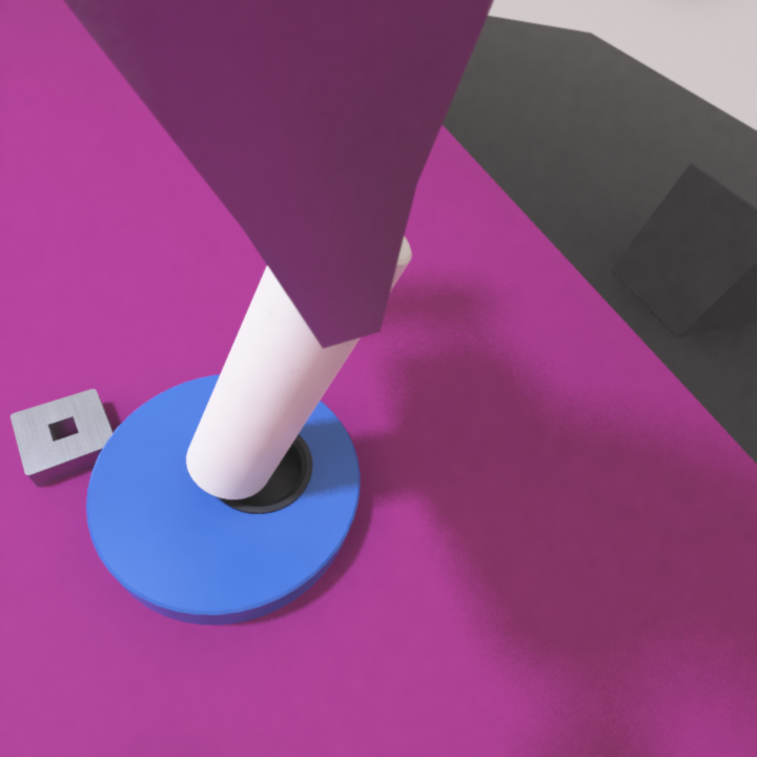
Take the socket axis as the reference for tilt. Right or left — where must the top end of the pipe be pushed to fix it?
It must be pushed to the left.

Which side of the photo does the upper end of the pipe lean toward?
The right.

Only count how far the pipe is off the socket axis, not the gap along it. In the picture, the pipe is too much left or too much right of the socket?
Too much left

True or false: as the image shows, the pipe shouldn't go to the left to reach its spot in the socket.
True

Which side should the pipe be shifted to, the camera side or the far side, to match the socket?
The far side, 0.8 mm.

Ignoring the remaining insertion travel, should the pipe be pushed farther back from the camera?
Yes.

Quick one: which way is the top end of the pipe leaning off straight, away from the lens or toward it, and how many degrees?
Away from the lens, 6°
